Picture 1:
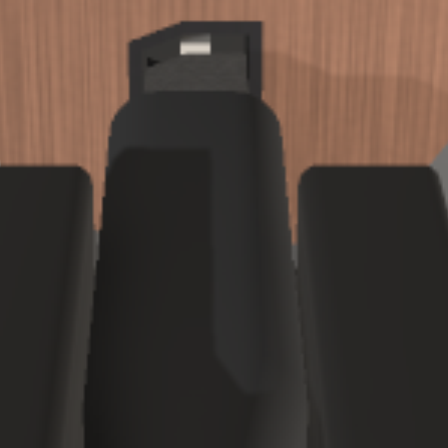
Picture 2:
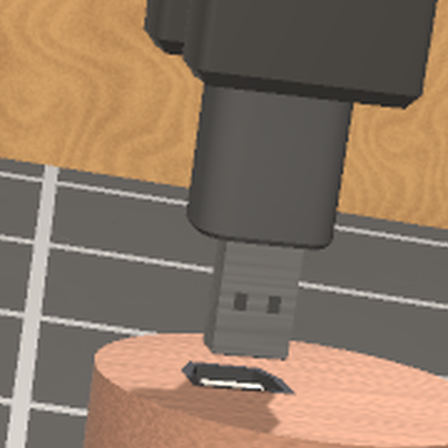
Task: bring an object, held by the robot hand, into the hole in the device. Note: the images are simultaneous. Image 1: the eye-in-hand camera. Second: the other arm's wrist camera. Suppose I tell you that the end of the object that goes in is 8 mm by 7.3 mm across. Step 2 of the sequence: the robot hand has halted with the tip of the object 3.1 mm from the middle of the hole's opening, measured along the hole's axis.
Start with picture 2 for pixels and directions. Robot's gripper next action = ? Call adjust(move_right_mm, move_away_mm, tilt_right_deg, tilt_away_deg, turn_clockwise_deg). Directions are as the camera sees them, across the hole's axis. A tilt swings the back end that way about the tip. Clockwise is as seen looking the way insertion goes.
adjust(-0.3, -0.1, 0, 0, 0)
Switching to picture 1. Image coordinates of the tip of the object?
(195, 101)
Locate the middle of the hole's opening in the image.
(195, 87)
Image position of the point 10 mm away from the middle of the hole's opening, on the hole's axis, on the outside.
(194, 149)
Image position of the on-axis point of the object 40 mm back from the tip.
(195, 439)
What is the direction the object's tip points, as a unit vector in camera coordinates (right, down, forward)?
[0.00, -0.49, 0.87]
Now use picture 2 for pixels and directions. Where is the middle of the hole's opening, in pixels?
(234, 377)
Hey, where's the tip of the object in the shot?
(241, 348)
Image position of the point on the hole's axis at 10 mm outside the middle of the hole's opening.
(247, 282)
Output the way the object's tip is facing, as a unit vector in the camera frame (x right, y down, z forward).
[-0.15, 0.93, 0.33]
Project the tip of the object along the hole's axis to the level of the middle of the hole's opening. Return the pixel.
(237, 377)
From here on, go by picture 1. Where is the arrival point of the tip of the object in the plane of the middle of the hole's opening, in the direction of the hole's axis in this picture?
(195, 83)
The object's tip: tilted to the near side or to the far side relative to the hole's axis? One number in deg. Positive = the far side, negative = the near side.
0
